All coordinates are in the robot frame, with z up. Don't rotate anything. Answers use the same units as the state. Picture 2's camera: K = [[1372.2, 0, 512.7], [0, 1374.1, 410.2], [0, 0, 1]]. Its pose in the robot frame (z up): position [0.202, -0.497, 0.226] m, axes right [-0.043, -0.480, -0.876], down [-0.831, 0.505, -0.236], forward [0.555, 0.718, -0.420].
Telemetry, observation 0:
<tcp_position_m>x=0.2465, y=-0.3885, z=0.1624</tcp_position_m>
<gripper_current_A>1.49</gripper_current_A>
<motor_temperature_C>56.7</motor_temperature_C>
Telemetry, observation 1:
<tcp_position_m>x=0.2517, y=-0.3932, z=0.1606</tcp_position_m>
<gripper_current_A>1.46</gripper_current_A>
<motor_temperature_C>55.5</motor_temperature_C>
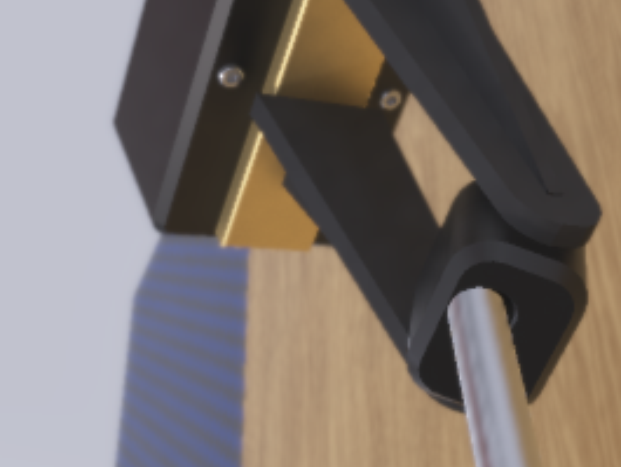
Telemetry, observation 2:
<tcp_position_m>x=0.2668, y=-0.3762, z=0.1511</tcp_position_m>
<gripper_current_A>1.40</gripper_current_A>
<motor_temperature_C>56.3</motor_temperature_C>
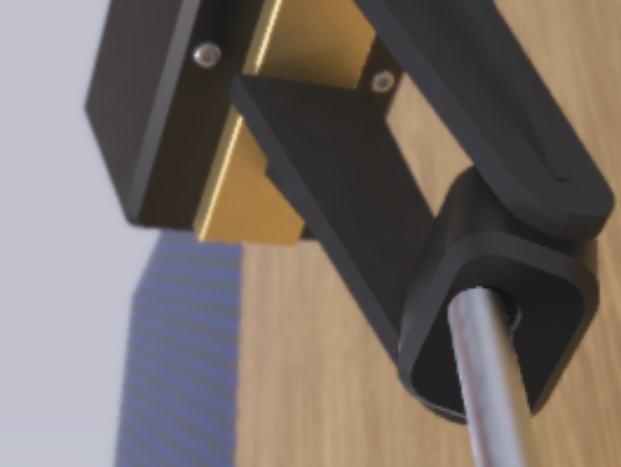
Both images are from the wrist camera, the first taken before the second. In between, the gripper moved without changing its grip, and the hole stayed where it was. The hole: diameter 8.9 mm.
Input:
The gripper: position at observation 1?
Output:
x=0.2517, y=-0.3932, z=0.1606
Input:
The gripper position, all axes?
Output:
x=0.2668, y=-0.3762, z=0.1511
